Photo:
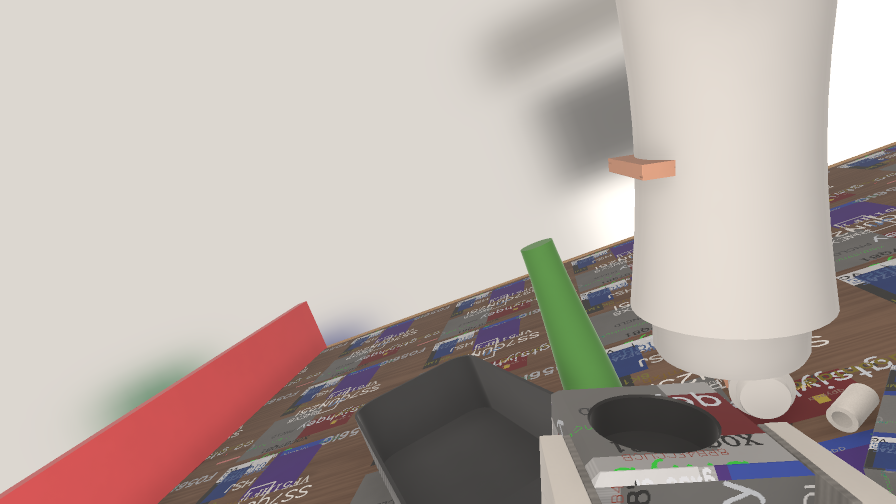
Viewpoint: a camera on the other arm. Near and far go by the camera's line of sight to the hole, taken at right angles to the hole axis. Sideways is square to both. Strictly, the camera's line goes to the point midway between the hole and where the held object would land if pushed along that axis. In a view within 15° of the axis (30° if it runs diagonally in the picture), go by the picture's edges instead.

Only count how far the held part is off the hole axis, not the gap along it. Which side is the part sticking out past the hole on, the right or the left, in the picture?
right
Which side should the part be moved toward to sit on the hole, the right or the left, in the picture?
left
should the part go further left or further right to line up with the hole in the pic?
further left
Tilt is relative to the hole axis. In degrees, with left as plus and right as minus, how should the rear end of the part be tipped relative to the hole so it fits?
-2°
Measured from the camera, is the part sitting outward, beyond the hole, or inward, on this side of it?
Inward
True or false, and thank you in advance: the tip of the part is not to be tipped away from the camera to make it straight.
True
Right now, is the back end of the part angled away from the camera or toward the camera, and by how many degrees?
Toward the camera, 6 degrees
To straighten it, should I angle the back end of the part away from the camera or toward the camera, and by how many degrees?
Away from the camera, 6 degrees
